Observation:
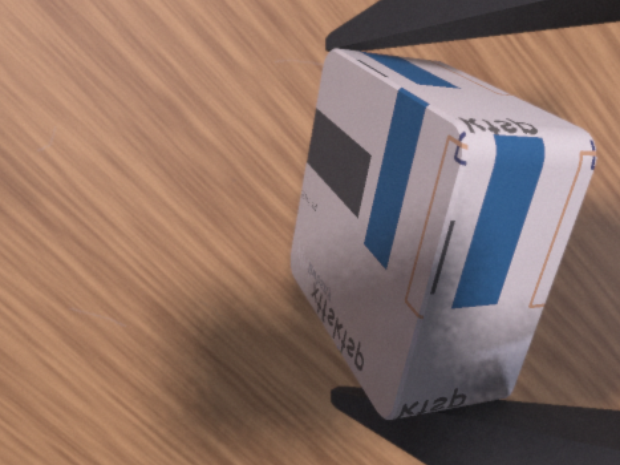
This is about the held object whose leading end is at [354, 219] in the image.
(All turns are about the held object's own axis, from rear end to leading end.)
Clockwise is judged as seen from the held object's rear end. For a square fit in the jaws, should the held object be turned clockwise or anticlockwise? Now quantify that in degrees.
Clockwise, 27 deg
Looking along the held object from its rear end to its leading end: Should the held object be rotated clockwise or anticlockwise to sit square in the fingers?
Clockwise
